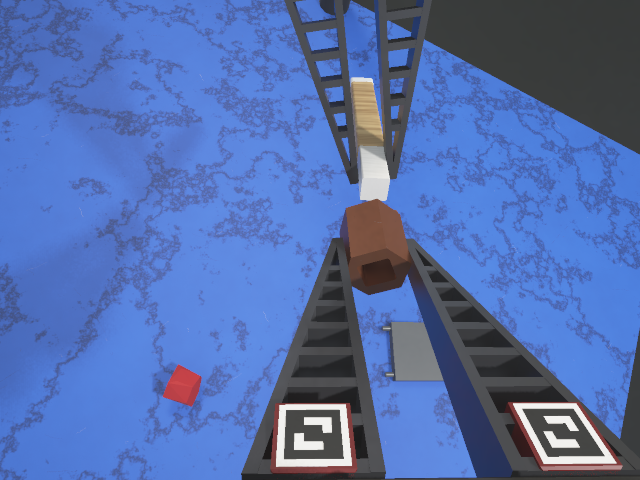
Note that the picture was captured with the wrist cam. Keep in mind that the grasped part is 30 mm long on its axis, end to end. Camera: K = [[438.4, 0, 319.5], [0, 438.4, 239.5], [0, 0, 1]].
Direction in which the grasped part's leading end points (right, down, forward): [-0.02, -0.69, 0.72]
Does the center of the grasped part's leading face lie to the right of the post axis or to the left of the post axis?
Left
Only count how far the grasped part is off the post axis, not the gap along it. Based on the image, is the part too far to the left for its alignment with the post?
Yes
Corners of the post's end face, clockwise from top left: x=362, y=177, x=390, y=178, x=386, y=200, x=359, y=200
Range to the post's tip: 20.6 cm
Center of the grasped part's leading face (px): x=369, y=222
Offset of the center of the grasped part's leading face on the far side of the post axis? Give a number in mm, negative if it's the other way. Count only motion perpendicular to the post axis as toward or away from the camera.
5
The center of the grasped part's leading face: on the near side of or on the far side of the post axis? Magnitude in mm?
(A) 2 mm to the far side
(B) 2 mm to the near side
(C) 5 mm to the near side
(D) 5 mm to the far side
D
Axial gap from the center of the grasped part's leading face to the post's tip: 17 mm
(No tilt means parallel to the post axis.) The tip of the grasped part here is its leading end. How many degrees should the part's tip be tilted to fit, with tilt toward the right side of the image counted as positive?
2°
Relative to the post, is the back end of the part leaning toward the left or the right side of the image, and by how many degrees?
Toward the right side, 2 degrees
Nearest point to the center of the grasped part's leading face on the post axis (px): x=377, y=212
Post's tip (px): x=374, y=189
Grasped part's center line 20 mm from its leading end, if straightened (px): x=372, y=254
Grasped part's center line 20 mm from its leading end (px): x=374, y=254
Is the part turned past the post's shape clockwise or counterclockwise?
counterclockwise
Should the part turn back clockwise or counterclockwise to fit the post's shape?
clockwise
